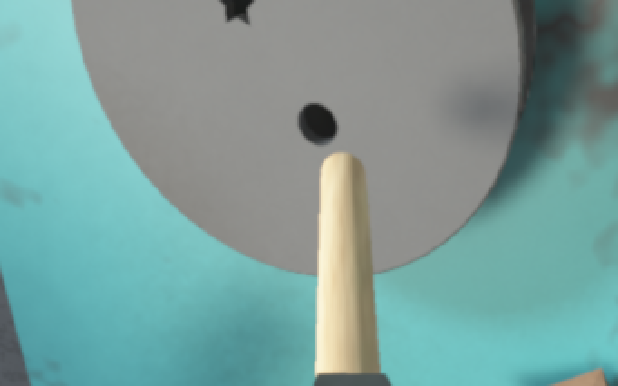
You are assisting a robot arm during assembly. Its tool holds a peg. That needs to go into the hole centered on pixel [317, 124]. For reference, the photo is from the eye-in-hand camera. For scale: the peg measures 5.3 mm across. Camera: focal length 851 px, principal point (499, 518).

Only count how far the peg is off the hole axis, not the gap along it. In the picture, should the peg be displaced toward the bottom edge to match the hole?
Yes
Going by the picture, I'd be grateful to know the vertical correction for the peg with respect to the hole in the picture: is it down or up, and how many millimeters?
Down, 2.4 mm
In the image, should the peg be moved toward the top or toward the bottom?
Bottom
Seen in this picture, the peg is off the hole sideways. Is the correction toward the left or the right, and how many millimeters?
Toward the left, 11.1 mm
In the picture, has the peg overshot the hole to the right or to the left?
It has overshot to the right.
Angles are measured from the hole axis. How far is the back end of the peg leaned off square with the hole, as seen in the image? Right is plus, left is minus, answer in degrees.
15°
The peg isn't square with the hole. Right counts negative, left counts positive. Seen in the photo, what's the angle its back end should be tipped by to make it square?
15°
